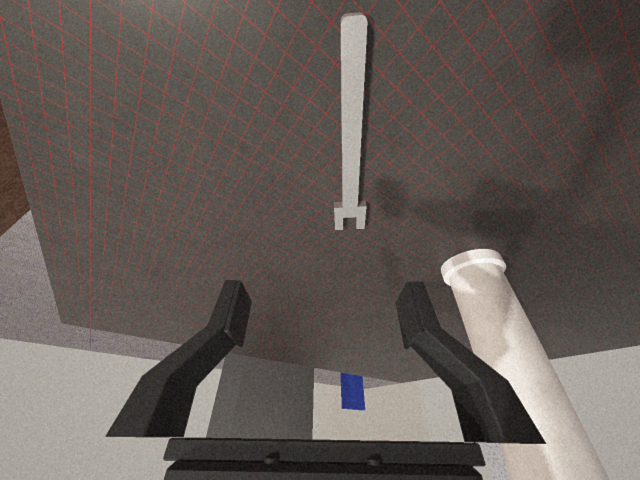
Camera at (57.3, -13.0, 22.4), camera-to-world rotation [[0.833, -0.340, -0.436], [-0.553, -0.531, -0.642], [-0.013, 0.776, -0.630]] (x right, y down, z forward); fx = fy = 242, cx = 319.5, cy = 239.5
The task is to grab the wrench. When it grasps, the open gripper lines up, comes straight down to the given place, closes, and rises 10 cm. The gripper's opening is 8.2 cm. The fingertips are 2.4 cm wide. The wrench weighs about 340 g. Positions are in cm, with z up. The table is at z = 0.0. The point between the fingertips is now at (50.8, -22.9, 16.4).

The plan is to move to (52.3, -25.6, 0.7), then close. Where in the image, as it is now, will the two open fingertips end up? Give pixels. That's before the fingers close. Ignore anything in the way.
(310, 155) and (393, 155)

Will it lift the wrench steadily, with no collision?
Yes

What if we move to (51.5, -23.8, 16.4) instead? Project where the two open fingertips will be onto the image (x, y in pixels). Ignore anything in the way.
(268, 295) and (418, 296)

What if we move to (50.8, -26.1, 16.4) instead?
(286, 312) and (418, 313)

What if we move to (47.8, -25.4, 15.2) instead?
(247, 300) and (365, 301)

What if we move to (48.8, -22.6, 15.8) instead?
(221, 288) and (362, 289)

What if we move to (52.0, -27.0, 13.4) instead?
(311, 271) and (427, 272)

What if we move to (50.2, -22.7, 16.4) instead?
(238, 293) and (388, 294)

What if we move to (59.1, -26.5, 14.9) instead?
(415, 253) and (573, 254)
